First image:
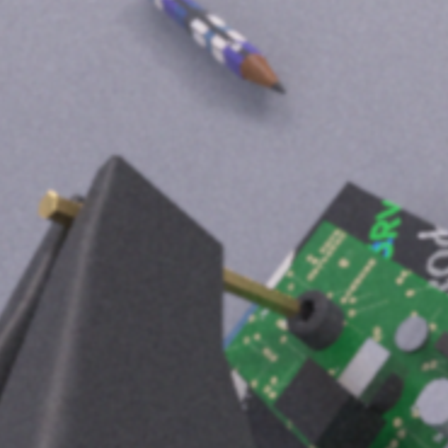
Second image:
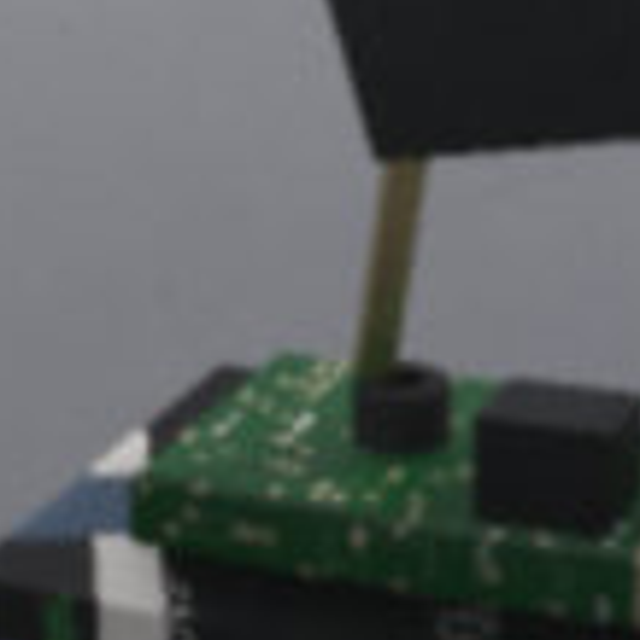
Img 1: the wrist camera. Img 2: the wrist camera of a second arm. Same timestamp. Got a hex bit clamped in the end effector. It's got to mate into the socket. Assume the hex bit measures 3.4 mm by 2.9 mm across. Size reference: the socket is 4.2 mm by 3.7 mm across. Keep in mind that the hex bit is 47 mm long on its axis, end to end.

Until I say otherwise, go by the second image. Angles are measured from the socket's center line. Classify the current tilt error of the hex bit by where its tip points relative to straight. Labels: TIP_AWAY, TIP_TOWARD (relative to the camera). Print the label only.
TIP_AWAY
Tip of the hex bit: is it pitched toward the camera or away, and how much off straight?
Away, 14°
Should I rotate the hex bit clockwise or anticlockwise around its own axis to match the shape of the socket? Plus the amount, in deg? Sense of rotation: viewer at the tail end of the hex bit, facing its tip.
Can't tell exactly from this view: probably between 8° anticlockwise and 39° anticlockwise. A closer look or another angle would help.
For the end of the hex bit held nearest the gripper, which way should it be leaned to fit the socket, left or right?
left
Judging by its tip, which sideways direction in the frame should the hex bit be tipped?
Right
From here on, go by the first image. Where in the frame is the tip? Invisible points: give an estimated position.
[291, 308]
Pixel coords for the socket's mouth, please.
[304, 310]
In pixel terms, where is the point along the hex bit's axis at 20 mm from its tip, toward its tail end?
[202, 270]
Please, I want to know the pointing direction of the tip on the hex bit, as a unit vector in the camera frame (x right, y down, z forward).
[0.61, 0.41, 0.67]
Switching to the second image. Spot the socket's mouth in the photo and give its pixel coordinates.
[401, 377]
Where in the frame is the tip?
[373, 371]
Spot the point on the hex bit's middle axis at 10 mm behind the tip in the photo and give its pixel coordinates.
[389, 266]
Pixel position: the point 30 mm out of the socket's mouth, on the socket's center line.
[403, 5]
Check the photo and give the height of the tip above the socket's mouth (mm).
1
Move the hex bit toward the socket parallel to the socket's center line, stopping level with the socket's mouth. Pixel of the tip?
[373, 378]
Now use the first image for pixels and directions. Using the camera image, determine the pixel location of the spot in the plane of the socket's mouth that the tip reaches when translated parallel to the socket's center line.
[293, 309]
